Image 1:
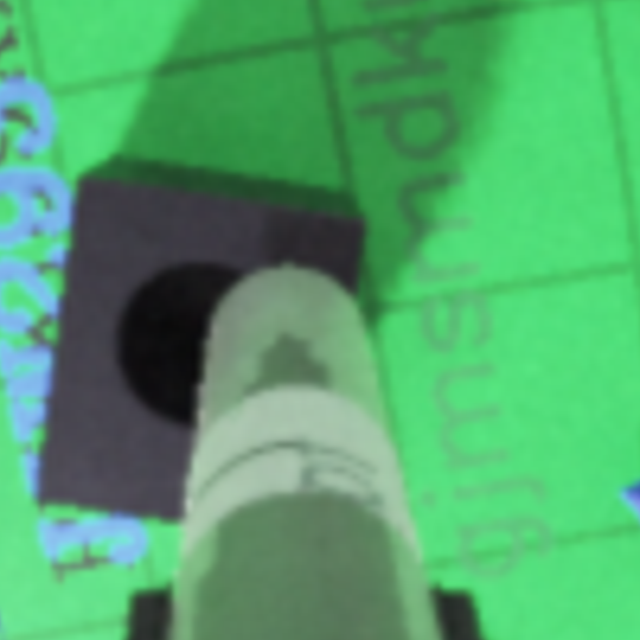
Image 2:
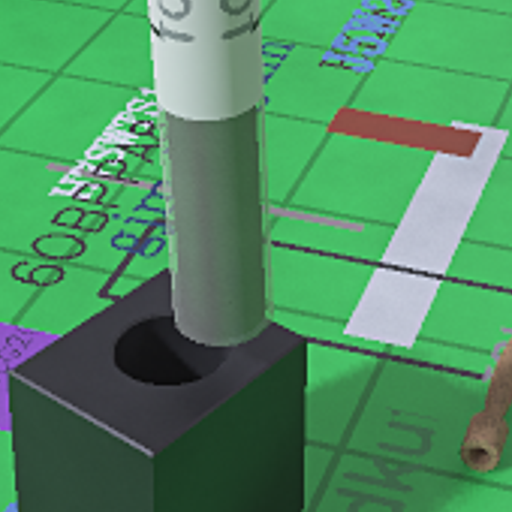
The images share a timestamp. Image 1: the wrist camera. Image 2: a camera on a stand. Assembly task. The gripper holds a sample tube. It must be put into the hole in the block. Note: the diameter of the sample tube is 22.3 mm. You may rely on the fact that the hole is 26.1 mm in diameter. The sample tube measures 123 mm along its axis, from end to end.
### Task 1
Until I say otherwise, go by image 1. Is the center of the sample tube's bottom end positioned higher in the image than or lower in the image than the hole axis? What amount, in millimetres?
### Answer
higher, 3 mm
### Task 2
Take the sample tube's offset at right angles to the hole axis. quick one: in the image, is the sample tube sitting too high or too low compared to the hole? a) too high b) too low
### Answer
a
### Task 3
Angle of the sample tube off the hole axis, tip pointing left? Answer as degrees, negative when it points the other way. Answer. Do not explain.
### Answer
0
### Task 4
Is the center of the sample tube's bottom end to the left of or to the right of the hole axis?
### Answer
right
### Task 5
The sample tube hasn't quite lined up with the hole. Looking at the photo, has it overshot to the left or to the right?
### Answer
It has overshot to the right.
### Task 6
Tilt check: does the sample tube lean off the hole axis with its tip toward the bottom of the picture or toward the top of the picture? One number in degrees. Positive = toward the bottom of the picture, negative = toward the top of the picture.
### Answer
-5
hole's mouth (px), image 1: x=202, y=346
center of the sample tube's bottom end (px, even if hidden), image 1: x=287, y=340
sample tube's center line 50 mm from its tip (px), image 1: x=293, y=453
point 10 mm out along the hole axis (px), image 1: x=199, y=358
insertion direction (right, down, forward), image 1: [0.00, -0.33, 0.95]
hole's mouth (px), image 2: x=170, y=347
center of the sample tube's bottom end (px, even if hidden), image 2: x=224, y=316
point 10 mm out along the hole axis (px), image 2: x=169, y=312
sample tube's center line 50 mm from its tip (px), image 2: x=212, y=135
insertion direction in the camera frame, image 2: [-0.05, 0.88, 0.46]
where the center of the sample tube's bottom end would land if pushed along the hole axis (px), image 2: x=224, y=357
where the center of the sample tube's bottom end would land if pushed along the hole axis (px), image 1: x=286, y=327
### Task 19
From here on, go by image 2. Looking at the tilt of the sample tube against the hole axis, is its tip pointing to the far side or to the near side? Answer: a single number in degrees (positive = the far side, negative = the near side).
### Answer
4
